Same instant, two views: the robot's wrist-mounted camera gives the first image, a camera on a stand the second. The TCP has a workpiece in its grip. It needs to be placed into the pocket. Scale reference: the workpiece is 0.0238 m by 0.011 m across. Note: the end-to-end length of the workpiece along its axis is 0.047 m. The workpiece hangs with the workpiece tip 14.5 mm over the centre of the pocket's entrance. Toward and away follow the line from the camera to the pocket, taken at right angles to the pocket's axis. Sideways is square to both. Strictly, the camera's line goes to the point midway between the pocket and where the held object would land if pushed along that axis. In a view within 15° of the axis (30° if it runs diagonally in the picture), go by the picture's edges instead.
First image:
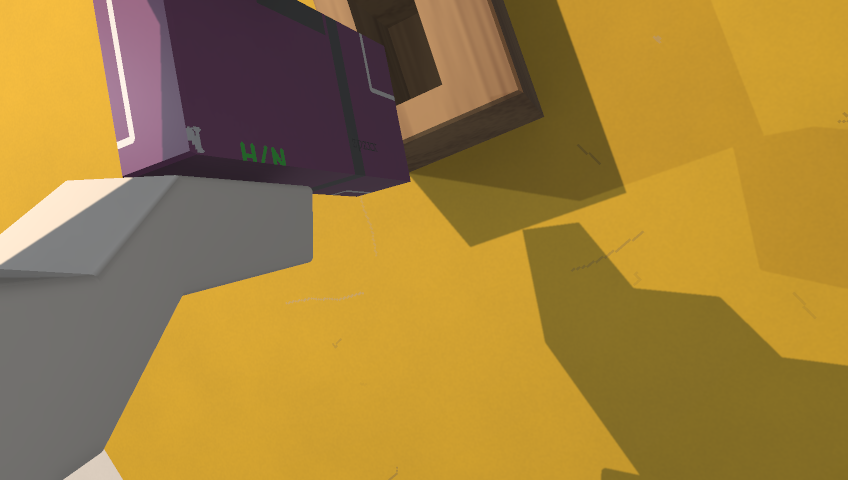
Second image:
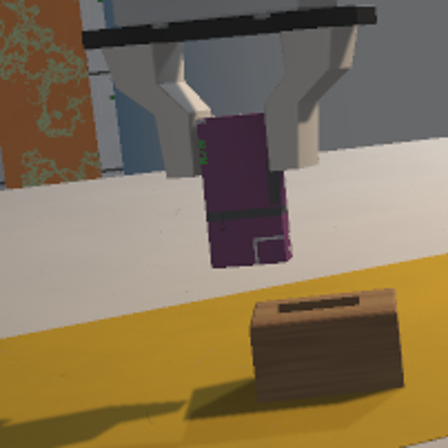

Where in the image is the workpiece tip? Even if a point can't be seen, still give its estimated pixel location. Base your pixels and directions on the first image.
(371, 123)
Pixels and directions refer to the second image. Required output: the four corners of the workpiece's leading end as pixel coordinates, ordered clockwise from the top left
(213, 268), (220, 265), (291, 259), (285, 262)
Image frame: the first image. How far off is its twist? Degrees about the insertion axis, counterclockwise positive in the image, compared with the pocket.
-7
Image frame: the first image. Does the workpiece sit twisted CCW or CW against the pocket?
It sits twisted 7° CW.
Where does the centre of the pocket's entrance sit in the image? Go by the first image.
(392, 37)
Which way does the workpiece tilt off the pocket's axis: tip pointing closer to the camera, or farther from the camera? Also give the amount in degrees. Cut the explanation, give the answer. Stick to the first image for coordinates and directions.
Closer, 4°
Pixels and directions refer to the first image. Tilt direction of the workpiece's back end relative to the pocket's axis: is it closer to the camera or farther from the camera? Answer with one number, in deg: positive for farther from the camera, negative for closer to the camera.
4
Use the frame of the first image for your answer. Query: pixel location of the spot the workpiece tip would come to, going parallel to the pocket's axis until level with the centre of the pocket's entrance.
(403, 136)
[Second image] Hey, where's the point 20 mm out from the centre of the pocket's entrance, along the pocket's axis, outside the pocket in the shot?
(311, 243)
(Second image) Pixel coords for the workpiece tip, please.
(252, 263)
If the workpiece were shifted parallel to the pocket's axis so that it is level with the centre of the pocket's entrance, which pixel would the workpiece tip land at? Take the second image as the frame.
(257, 308)
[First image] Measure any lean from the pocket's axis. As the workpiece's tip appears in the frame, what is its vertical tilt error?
Tip tilted up
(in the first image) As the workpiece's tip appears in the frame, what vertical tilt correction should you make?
Tip tilted down
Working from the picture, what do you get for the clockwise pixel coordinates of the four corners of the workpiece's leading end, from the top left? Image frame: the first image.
(335, 69), (383, 50), (409, 179), (359, 193)
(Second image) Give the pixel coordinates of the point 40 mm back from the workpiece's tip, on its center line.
(239, 138)
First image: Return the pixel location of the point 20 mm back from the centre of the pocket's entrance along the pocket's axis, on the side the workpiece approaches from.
(344, 0)
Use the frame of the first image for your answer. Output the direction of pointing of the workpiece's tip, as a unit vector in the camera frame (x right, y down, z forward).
[0.44, -0.03, 0.90]
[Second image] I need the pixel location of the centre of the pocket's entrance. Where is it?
(318, 304)
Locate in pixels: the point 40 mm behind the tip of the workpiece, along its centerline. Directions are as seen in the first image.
(191, 72)
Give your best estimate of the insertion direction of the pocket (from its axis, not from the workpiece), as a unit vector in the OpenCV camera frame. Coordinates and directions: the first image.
[0.36, -0.01, 0.93]
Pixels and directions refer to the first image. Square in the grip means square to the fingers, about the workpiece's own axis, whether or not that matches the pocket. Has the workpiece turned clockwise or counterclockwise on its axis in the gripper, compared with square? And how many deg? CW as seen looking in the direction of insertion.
Counterclockwise, 12°
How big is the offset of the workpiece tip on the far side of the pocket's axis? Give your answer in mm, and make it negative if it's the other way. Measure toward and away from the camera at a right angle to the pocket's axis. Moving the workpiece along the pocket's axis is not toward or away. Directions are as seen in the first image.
-12.6
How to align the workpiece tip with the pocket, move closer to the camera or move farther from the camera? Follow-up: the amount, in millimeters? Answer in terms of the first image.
Farther, 12.6 mm
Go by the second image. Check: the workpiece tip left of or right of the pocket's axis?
Left
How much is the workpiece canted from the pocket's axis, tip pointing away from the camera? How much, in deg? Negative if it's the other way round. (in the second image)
-5
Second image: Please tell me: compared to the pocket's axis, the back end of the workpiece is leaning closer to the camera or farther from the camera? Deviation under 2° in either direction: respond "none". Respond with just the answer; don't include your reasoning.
Farther
